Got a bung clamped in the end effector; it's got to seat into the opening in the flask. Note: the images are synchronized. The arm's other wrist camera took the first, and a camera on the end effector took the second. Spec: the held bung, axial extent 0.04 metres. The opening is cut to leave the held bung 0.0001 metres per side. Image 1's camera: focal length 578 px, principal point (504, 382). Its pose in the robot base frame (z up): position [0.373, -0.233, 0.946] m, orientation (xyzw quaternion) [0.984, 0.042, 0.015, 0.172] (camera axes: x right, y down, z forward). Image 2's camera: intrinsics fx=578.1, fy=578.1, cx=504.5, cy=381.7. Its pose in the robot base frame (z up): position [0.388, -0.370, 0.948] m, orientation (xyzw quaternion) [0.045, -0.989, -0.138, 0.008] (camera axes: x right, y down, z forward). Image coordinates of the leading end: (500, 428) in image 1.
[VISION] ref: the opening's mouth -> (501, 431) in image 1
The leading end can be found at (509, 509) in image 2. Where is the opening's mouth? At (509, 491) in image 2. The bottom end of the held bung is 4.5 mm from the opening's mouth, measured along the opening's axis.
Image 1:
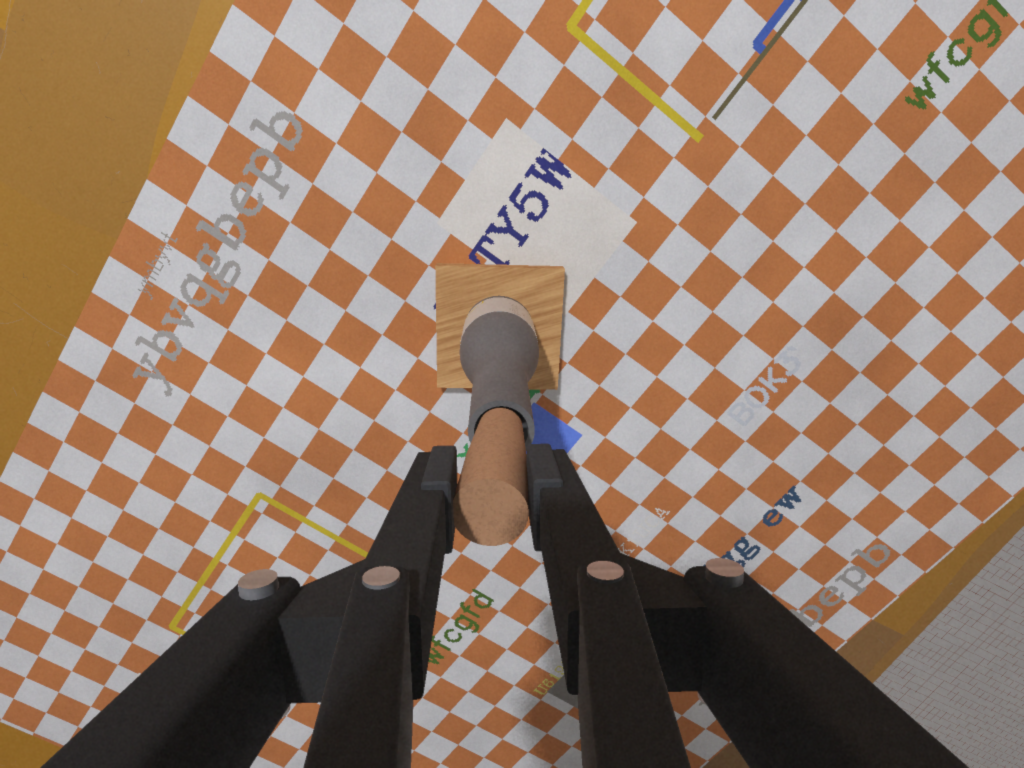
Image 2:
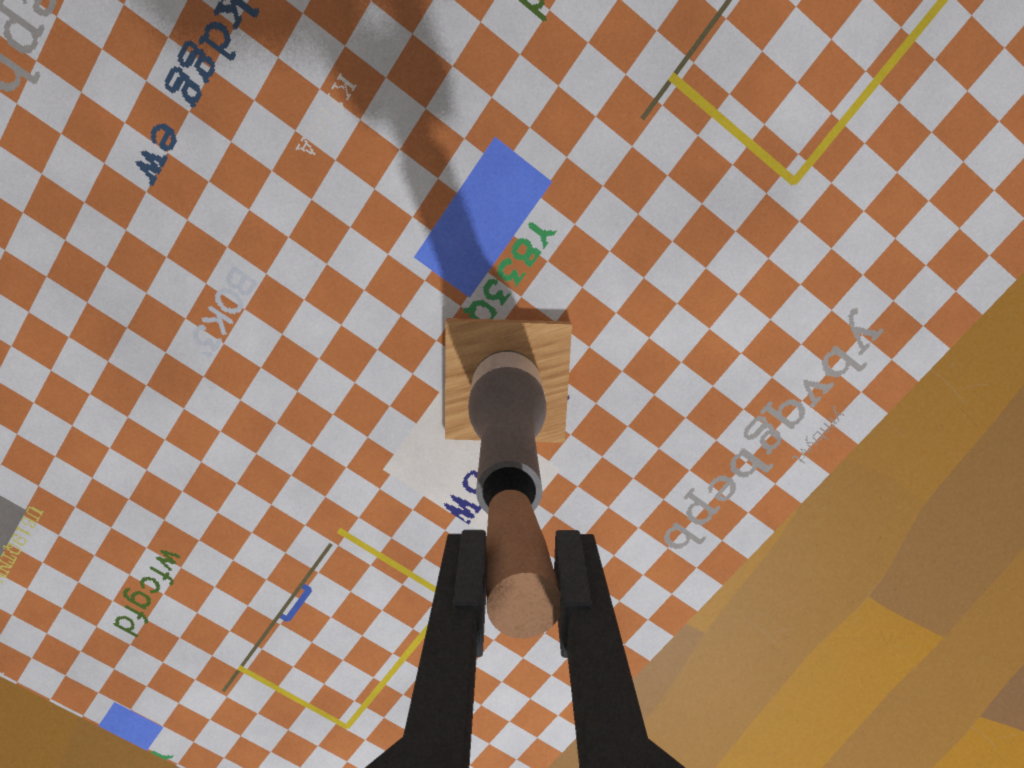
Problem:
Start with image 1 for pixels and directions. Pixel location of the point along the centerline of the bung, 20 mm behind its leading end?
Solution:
(495, 464)

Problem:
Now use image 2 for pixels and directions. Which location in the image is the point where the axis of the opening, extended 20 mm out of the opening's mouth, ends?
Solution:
(509, 529)

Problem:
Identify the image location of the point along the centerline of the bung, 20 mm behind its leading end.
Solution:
(516, 550)

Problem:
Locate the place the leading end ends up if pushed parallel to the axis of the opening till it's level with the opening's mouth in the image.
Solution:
(509, 501)

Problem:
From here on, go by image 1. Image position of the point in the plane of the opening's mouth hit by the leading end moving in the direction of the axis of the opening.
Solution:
(500, 421)

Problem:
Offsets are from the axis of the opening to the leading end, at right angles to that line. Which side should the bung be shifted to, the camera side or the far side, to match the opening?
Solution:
The far side, 3 mm.

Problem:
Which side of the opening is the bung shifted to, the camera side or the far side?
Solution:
The camera side, 3 mm.

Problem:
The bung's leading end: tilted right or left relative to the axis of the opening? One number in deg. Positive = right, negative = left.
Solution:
3.6

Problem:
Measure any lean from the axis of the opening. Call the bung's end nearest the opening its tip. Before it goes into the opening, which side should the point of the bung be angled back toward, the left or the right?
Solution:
It should be angled back toward the left.

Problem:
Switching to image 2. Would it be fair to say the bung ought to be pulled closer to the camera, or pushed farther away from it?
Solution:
pulled

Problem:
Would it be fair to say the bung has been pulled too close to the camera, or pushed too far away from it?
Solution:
pushed
